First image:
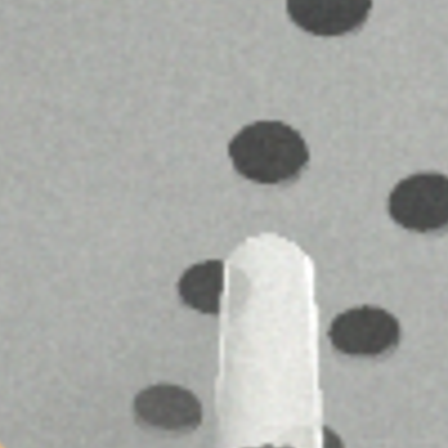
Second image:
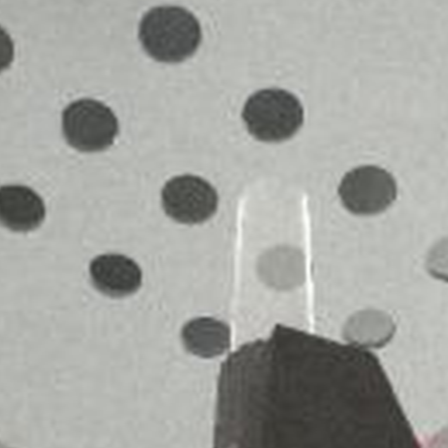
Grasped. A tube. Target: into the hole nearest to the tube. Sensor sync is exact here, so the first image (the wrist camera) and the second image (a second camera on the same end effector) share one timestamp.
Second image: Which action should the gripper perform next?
It's lined up and straight, so push it straight in.
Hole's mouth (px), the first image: (268, 156)
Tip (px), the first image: (268, 269)
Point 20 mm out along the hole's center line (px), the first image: (267, 247)
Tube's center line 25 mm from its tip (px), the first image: (268, 432)
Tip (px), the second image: (273, 203)
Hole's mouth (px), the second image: (272, 115)
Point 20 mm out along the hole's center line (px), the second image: (272, 185)
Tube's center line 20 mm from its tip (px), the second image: (272, 300)
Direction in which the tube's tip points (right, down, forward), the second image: [0.00, -0.50, 0.87]
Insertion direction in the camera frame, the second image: [0.00, -0.50, 0.87]
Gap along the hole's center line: 24.4 mm
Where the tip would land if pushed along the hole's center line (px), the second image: (273, 116)
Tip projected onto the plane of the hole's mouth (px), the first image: (268, 155)
